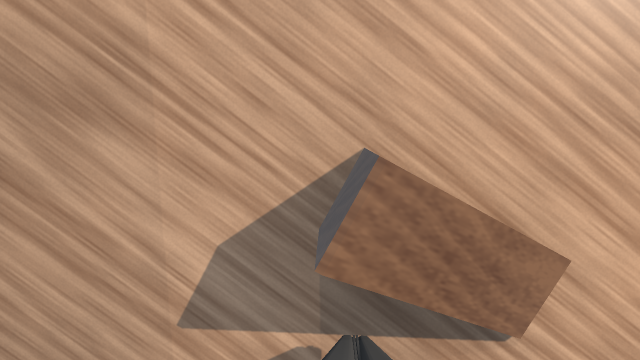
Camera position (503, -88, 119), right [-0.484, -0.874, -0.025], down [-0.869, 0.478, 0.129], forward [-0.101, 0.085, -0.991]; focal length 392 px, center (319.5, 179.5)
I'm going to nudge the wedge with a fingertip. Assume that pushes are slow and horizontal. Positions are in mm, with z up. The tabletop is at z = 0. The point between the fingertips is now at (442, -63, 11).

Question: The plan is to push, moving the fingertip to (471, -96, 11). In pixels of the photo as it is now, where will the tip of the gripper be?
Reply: (408, 215)

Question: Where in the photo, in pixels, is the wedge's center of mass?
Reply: (423, 239)

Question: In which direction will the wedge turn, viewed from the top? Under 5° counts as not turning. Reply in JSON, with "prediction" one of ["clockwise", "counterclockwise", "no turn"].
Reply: {"prediction": "clockwise"}

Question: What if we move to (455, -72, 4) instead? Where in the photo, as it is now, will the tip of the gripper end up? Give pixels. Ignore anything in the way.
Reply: (358, 293)

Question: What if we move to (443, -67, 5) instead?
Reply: (364, 332)
